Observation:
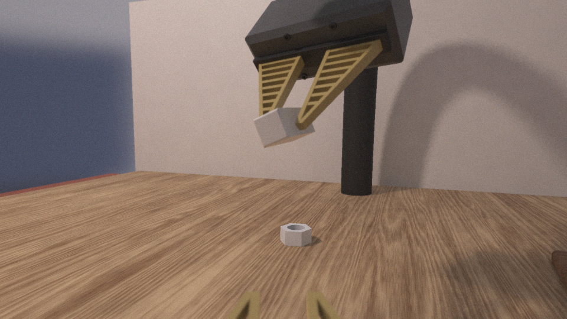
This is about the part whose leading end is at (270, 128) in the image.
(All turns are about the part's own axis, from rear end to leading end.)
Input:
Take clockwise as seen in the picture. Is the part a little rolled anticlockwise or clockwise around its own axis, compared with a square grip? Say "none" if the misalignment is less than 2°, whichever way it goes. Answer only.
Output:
anticlockwise
